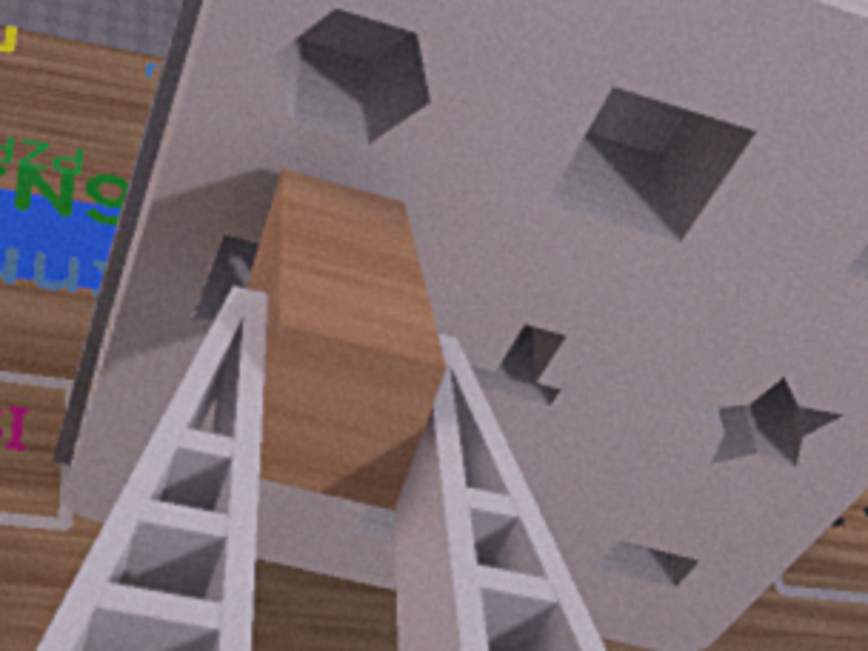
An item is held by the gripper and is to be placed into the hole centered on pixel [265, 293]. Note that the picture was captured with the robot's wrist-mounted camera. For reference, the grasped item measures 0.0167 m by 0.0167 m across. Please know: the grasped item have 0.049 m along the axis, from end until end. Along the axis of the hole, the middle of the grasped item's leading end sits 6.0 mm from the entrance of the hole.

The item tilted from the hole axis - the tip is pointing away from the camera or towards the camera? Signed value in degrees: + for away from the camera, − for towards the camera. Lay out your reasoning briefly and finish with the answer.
If it were straight, the item would be seen about 42° from end-on
It's seen about 21° from end-on
Its back end leans 42 - 21 = 21° towards the camera, so its tip points away from the camera
So: 21
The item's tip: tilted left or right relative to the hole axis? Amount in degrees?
left, 2 degrees
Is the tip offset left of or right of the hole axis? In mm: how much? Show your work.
Tip at [325, 242], hole at [265, 293]
Gap along the axis ≈ 6.0 mm
Pushed straight in, it lands at [327, 213]
Its miss has a component of 53.3 px right
Scale that way ≈ 7.1 px/mm
Offset = 53.3 / 7.1 = 7.5 mm
So: right, 7.5 mm
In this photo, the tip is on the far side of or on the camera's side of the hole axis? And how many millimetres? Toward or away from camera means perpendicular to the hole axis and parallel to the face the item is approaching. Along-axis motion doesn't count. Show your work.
Tip at [325, 242], hole at [265, 293]
Gap along the axis ≈ 6.0 mm
Pushed straight in, it lands at [327, 213]
Its miss has a component of 86.2 px towards the camera
Scale that way ≈ 5.25 px/mm
Offset = 86.2 / 5.25 = 16.4 mm
So: camera's side, 16.4 mm
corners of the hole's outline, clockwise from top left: [223, 235], [340, 267], [304, 347], [193, 317]
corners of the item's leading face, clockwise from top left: [282, 168], [403, 201], [366, 312], [248, 281]
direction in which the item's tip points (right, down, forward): [-0.03, -0.36, 0.93]
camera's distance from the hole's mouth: 18.6 cm
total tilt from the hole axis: 21 degrees
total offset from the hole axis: 18.0 mm
